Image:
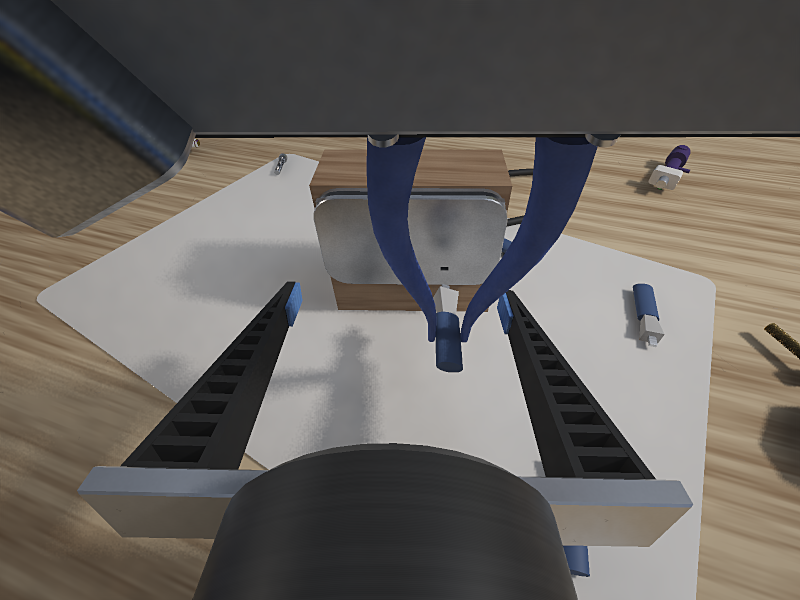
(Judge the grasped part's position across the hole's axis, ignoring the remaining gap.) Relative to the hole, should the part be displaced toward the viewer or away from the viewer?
Away from the viewer
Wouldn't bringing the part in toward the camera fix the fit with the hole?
No
